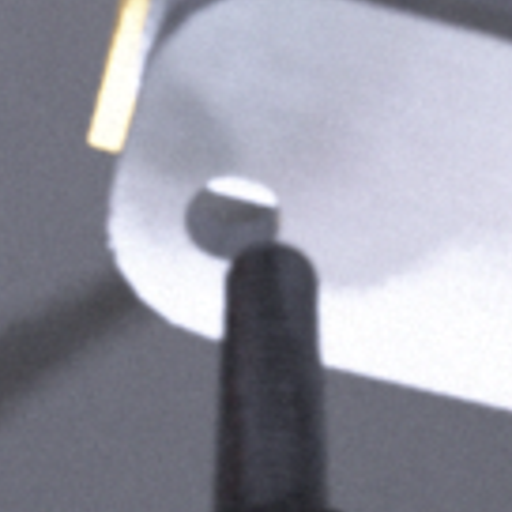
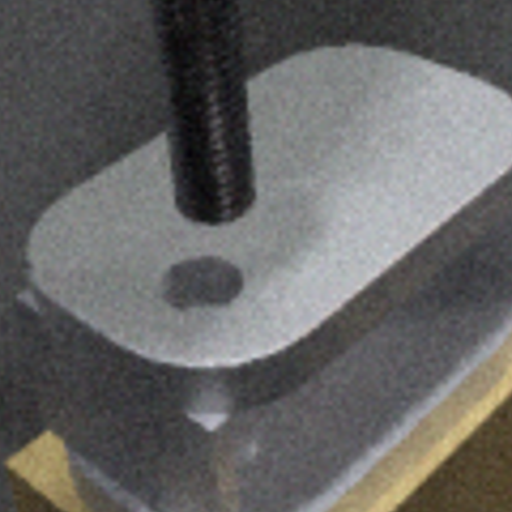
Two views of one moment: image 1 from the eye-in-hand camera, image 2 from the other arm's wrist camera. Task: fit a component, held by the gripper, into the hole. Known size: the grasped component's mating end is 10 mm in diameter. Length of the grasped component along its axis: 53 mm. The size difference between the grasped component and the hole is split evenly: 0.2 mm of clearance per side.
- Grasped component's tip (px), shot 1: (271, 279)
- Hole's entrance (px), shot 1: (232, 221)
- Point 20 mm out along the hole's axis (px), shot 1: (228, 331)
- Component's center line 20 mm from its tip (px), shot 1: (271, 402)
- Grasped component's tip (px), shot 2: (215, 202)
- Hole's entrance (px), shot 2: (201, 284)
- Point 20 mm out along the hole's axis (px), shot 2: (185, 149)
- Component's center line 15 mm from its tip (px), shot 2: (205, 97)
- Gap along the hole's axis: 9.9 mm
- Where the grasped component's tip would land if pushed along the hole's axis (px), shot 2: (222, 265)
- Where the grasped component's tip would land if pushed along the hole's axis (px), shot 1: (271, 227)
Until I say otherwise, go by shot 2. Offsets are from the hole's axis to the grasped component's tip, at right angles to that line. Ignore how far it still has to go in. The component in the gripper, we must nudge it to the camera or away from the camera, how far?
To the camera, 3.1 mm.
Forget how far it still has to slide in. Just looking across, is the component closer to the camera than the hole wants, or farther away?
farther away
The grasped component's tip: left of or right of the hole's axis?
Right
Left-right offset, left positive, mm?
-2.8 mm
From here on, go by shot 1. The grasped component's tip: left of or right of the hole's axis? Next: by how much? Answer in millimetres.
4.1 mm right
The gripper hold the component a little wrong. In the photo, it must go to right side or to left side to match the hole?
Left side
